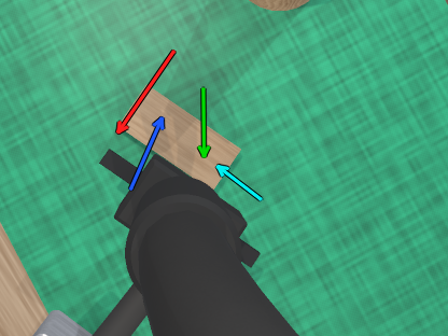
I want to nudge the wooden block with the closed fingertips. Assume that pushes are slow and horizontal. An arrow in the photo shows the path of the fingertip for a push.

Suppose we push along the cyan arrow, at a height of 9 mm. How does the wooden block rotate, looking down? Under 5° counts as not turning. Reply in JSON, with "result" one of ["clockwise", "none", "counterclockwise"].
{"result": "none"}
